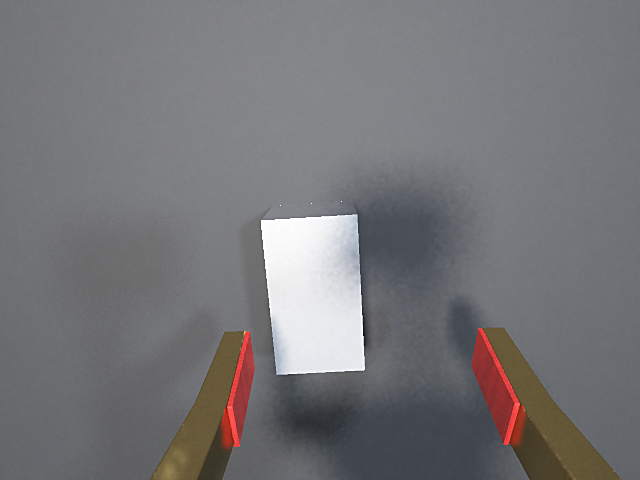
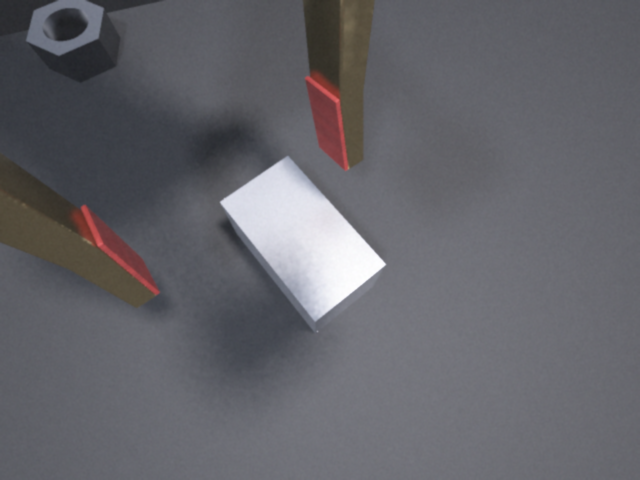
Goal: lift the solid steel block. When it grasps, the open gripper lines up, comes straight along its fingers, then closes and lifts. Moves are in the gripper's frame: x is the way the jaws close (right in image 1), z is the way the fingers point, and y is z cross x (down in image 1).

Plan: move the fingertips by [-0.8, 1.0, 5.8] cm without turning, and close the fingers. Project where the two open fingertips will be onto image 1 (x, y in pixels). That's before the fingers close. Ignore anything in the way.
[256, 276] and [413, 273]

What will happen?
It's held firmly, and lifts cleanly.

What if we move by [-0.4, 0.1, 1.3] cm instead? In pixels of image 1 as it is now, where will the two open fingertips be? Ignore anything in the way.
[246, 326] and [450, 323]

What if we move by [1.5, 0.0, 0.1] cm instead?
[298, 347] and [519, 344]

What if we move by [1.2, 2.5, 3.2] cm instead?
[299, 341] and [470, 338]
